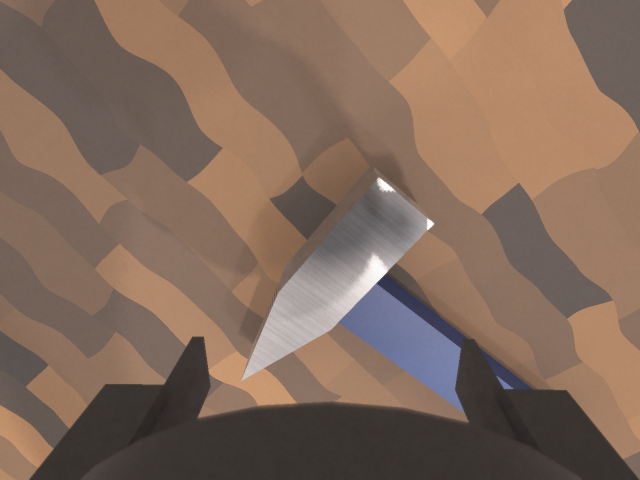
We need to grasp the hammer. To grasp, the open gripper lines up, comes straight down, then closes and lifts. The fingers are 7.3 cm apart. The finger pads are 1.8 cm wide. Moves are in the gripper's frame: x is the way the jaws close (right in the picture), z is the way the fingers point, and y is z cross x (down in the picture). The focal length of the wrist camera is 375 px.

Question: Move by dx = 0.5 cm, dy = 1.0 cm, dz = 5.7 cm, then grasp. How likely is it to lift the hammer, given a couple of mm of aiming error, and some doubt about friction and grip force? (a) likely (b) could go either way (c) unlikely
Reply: b
